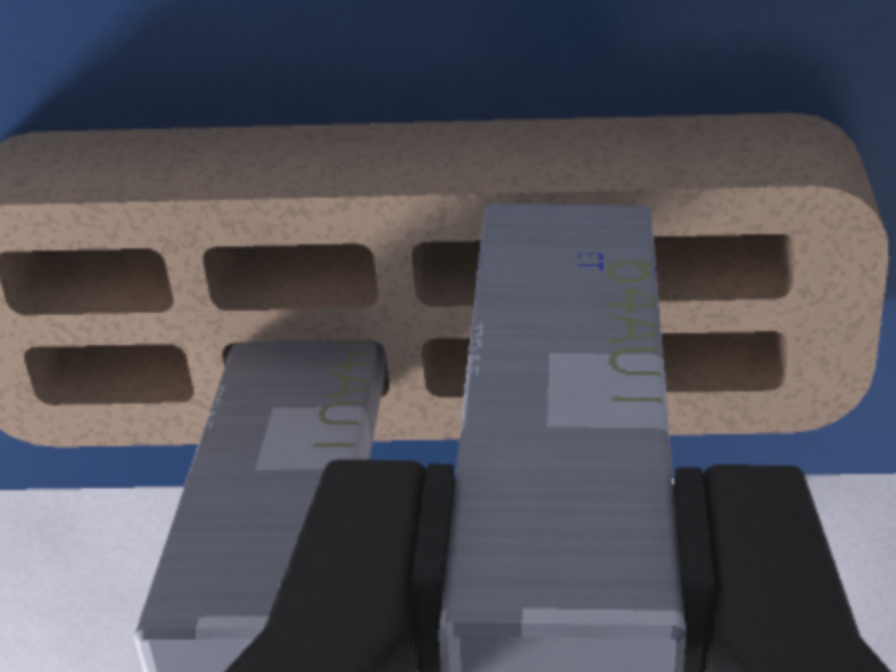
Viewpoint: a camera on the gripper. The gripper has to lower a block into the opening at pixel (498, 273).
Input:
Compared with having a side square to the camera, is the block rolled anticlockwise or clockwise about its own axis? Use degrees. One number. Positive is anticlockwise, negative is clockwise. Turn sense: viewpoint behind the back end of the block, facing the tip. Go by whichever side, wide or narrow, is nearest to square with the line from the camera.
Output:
0
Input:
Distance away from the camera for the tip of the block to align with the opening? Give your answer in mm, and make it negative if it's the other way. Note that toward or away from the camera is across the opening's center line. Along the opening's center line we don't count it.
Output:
9
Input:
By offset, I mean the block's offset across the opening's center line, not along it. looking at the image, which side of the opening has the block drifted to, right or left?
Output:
right
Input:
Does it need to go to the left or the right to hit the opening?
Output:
left
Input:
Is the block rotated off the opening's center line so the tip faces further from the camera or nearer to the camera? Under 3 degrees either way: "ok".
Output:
ok
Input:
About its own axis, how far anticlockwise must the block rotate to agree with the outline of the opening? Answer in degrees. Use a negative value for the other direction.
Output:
2
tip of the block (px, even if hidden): (567, 230)
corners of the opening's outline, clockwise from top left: (409, 242), (583, 238), (585, 303), (416, 307)
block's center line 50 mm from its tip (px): (564, 498)
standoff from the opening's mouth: 6 mm
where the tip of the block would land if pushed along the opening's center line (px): (568, 207)
